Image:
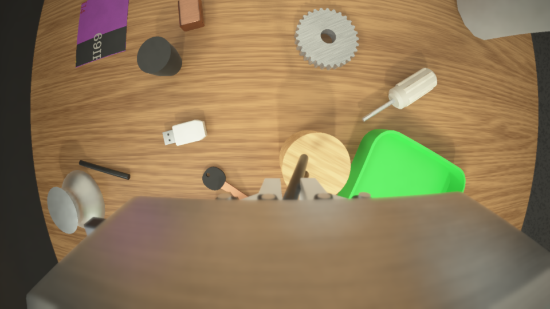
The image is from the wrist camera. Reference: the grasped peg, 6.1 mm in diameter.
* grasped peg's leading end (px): (304, 158)
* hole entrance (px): (304, 174)
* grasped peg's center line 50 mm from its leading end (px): (294, 185)
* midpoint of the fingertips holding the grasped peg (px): (290, 190)
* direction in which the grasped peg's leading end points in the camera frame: [0.21, -0.25, 0.94]
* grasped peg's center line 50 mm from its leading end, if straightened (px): (320, 175)
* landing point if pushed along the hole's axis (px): (301, 155)
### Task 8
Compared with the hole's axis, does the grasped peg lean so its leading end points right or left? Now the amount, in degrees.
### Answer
right, 13°
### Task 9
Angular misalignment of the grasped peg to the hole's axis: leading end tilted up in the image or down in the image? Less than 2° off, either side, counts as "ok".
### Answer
up
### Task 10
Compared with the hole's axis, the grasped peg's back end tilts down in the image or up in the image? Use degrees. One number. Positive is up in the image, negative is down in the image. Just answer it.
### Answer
-6
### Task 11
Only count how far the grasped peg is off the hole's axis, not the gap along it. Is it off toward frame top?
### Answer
Yes
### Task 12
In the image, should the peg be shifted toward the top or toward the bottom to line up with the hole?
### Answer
Toward the bottom
